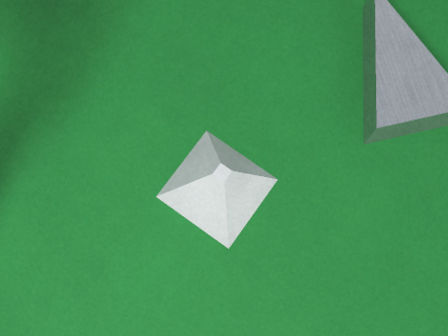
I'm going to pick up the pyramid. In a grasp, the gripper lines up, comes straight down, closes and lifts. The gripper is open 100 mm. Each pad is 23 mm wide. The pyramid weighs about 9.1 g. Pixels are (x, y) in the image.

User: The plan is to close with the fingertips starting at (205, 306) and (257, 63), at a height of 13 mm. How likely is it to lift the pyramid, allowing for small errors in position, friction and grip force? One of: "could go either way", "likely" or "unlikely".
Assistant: unlikely
